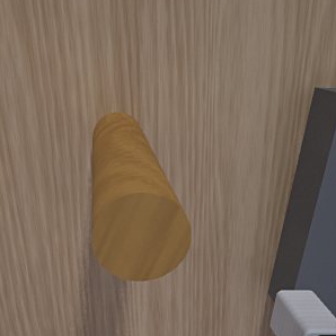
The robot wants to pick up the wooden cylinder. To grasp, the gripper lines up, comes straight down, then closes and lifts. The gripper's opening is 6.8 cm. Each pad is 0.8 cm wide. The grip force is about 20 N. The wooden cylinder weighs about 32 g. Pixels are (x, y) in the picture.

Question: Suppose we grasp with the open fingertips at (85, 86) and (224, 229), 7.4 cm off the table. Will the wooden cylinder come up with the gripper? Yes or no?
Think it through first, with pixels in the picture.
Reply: Way in: clear.
The fingers overlap it by 3.5 cm from their tips.
They meet a corner or a slope.
That's too steep for friction to hold.
Answer: No
